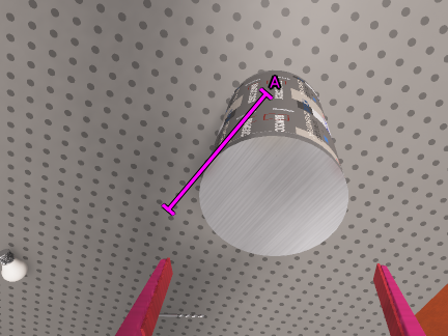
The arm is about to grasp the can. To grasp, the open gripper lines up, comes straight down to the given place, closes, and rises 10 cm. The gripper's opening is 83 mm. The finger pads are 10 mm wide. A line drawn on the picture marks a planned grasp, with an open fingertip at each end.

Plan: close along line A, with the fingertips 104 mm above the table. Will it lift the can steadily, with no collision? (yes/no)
no
